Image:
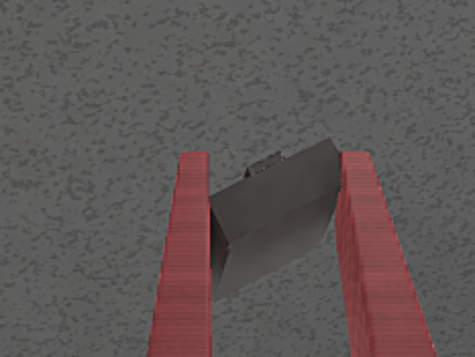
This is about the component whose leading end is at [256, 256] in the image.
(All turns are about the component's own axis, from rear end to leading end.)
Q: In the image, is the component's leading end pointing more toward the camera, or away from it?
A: Away
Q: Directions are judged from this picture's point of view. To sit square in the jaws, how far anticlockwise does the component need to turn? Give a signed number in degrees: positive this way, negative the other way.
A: -28
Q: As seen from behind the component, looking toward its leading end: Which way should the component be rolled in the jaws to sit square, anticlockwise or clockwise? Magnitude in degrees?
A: Clockwise, 28°
